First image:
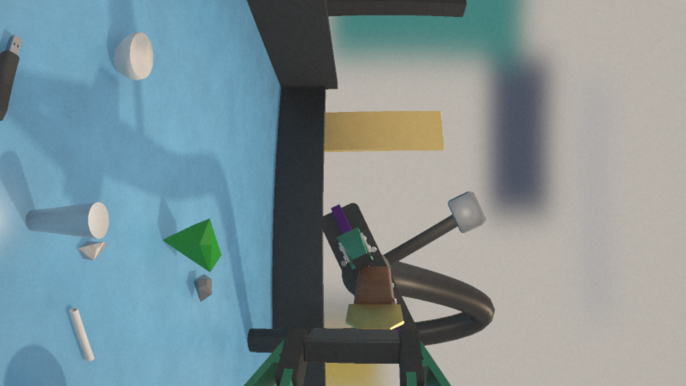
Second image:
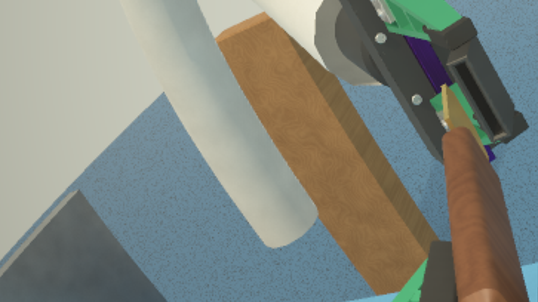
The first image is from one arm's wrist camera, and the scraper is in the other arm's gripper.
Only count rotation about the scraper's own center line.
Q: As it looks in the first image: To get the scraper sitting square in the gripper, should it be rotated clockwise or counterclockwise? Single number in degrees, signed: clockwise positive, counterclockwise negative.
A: -27

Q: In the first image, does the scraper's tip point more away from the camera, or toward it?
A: toward

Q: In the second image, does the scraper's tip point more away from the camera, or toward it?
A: away
